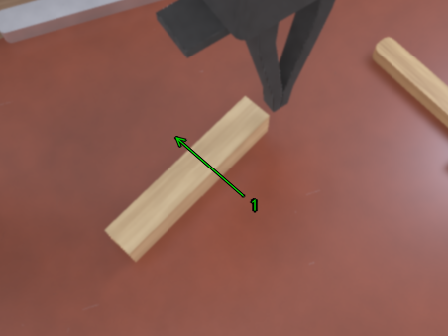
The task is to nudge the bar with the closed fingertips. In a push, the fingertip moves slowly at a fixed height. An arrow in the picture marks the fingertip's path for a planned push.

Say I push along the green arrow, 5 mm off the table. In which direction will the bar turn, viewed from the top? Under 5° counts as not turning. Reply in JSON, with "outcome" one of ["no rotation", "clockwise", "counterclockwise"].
{"outcome": "counterclockwise"}
